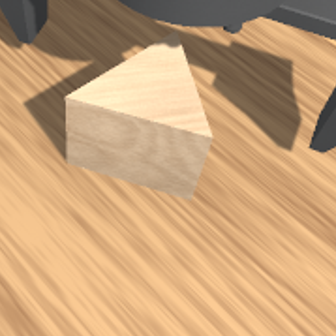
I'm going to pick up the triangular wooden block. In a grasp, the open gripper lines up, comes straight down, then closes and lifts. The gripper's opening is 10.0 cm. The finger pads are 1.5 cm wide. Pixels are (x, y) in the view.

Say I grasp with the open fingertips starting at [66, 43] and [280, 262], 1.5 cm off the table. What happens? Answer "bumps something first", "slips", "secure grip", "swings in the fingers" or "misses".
secure grip
